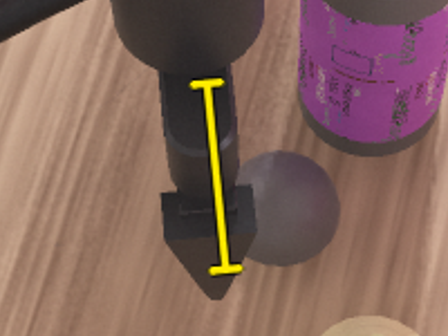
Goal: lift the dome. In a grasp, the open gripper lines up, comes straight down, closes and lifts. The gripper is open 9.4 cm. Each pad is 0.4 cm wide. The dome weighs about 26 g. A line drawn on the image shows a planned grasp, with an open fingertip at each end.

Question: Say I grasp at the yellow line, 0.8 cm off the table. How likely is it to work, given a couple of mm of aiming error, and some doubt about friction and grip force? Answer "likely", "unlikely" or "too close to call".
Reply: unlikely
